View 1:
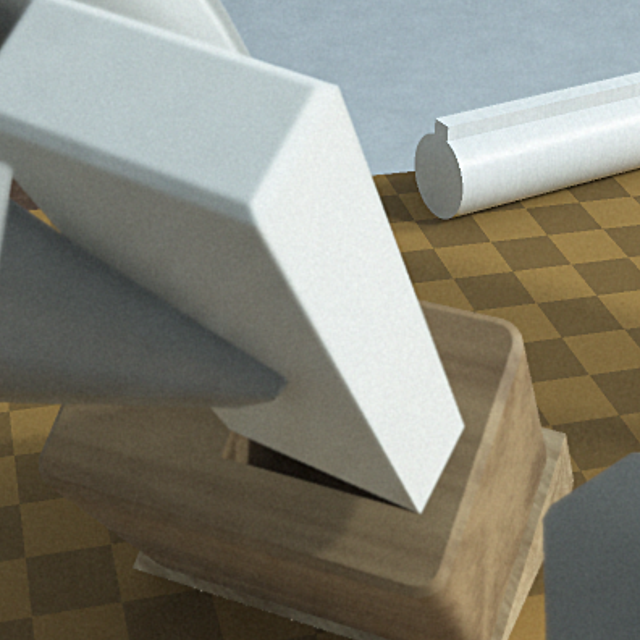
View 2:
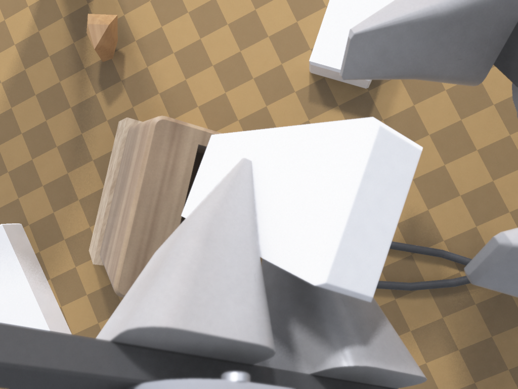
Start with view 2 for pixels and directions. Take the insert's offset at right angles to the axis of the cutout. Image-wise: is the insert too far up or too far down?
Too far up
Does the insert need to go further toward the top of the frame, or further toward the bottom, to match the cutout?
Further toward the bottom
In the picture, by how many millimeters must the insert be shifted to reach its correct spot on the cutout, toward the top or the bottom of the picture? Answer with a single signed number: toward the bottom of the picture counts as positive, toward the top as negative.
+3.5 mm
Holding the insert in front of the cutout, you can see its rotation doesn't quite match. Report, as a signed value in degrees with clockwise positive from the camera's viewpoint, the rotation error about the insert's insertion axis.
+8 degrees
